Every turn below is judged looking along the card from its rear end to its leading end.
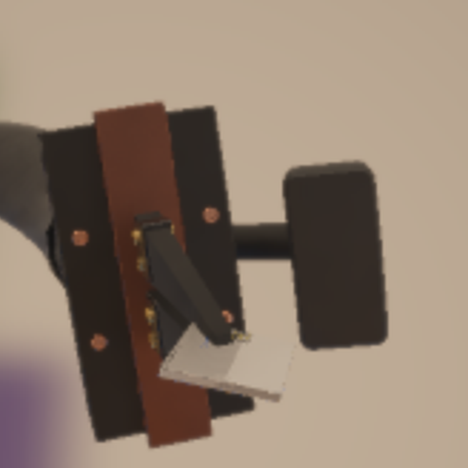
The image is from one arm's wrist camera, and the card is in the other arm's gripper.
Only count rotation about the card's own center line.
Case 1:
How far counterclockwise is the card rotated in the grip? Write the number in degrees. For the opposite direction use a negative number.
16
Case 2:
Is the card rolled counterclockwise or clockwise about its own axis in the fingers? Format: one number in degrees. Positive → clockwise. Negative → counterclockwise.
-16
